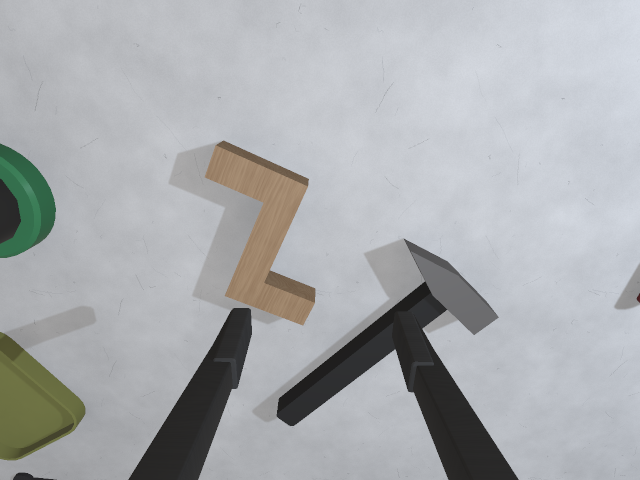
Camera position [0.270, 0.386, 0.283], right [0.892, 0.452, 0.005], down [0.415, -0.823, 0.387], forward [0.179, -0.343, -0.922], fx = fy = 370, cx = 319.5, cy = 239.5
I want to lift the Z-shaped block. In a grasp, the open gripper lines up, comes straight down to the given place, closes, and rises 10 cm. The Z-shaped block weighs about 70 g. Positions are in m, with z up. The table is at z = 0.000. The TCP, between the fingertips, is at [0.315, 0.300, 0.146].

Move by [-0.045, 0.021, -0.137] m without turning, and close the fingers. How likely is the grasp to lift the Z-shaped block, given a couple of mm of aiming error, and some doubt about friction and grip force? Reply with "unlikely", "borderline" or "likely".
unlikely

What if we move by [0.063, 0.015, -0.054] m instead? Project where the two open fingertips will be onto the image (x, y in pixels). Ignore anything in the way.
[374, 288] and [480, 291]

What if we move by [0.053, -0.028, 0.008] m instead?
[329, 417] and [461, 419]

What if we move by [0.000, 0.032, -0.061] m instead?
[291, 215] and [401, 218]

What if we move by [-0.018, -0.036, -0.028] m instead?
[204, 328] and [320, 330]

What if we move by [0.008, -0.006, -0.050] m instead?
[274, 283] and [382, 285]

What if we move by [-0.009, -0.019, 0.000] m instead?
[217, 344] and [354, 347]

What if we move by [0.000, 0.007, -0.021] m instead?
[264, 285] and [391, 288]

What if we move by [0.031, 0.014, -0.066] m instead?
[326, 259] and [428, 261]
